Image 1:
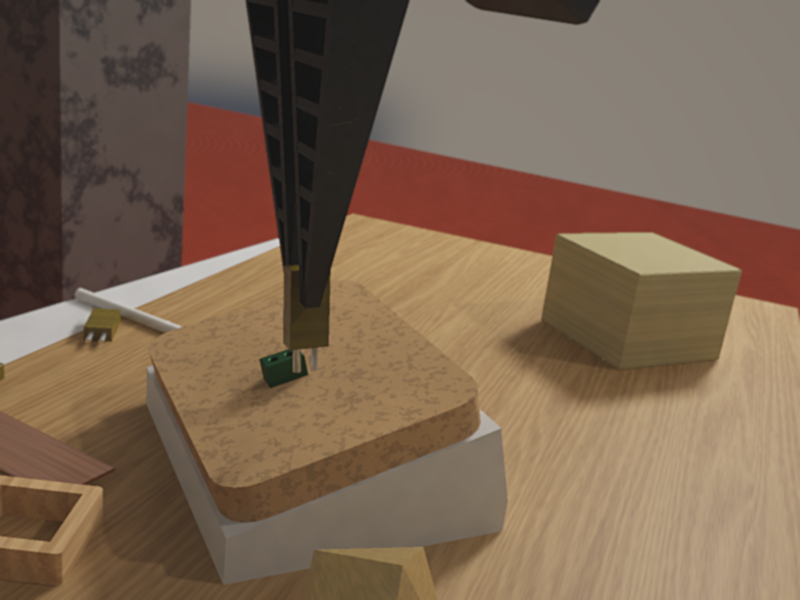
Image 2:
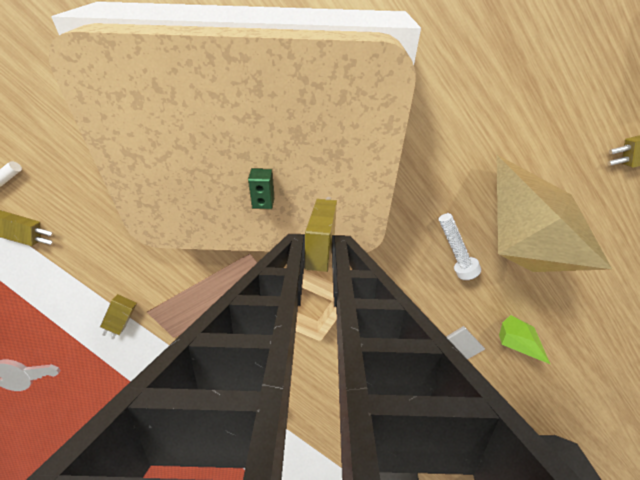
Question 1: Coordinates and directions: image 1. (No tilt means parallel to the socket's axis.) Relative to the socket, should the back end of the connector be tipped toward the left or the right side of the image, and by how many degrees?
Toward the left side, 12 degrees
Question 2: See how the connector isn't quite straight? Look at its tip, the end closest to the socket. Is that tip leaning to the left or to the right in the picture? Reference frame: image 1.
Left
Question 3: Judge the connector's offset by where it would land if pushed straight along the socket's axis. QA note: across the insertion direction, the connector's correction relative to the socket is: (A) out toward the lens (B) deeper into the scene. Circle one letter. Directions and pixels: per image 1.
B
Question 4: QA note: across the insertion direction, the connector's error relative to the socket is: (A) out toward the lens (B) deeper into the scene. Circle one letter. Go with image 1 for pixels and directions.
A
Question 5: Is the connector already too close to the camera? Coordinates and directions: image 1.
Yes
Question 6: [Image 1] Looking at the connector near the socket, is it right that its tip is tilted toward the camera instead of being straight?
Yes
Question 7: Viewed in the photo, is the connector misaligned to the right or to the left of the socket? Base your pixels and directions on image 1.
Right
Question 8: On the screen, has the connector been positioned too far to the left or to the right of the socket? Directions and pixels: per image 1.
It has been positioned too far to the right.
